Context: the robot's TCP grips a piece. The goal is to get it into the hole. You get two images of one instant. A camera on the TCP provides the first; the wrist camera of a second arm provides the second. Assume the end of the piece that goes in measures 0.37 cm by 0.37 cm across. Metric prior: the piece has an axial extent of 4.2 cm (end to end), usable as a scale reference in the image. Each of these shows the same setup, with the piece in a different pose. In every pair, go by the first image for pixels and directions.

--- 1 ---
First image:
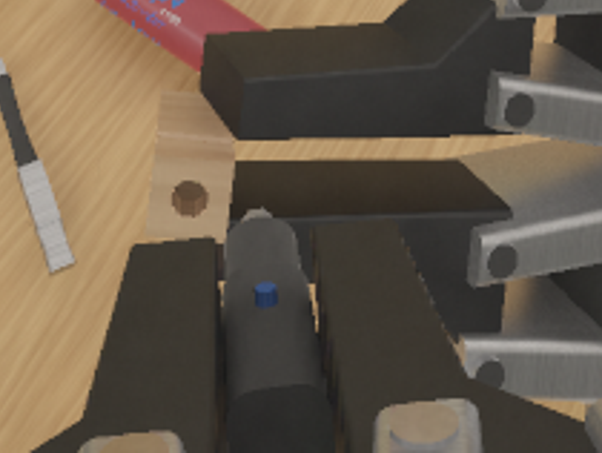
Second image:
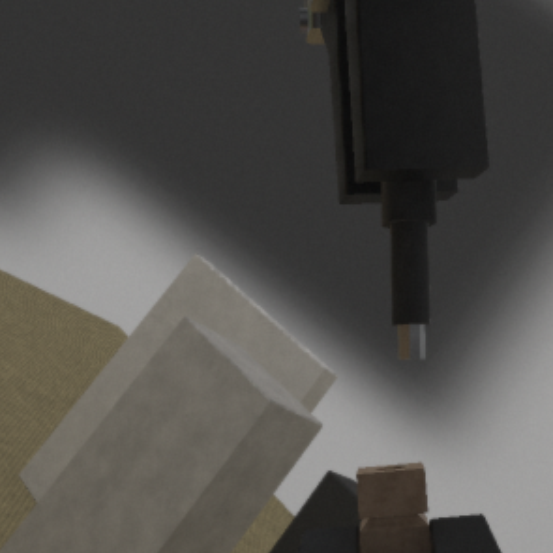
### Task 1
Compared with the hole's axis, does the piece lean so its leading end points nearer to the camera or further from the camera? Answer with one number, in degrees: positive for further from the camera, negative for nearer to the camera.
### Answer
3

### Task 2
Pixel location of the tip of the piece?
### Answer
[257, 225]

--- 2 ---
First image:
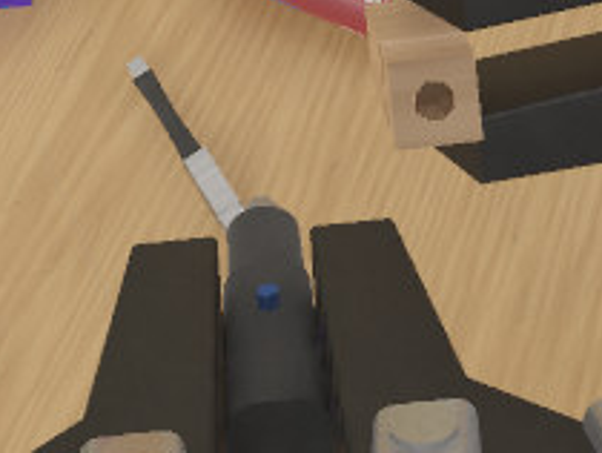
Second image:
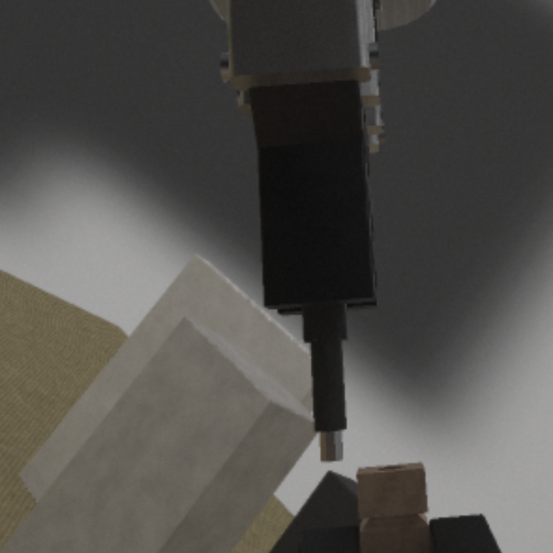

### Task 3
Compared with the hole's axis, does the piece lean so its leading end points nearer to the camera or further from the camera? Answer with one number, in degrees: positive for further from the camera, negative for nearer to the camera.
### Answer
0

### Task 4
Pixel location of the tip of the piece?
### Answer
[261, 212]
